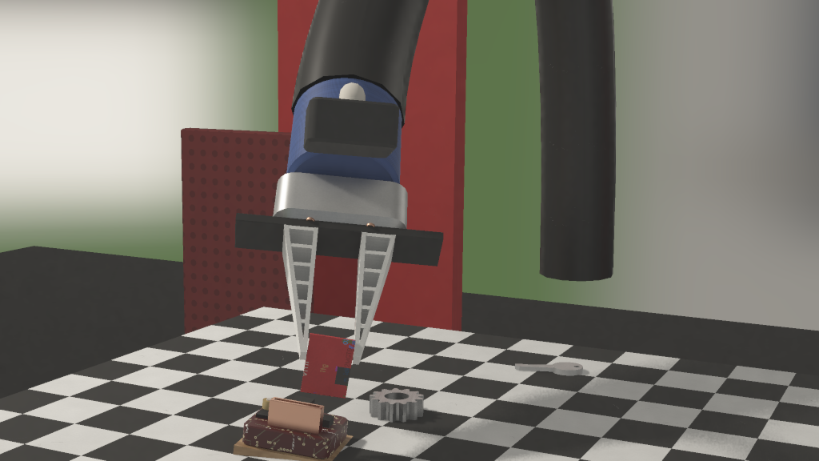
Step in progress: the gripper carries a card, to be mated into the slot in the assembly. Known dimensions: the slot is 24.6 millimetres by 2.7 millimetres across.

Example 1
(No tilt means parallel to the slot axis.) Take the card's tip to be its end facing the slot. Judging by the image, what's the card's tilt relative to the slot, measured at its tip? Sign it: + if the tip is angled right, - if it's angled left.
-4°
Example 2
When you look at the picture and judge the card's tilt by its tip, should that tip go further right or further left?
The tip should go further right.
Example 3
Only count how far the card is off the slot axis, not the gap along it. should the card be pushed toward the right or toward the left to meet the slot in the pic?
toward the left
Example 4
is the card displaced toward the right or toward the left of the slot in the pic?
toward the right
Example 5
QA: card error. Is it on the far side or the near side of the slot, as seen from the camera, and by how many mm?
Far side, 7 mm
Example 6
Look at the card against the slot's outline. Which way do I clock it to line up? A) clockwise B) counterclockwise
A
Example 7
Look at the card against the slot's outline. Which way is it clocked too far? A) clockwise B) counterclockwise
B
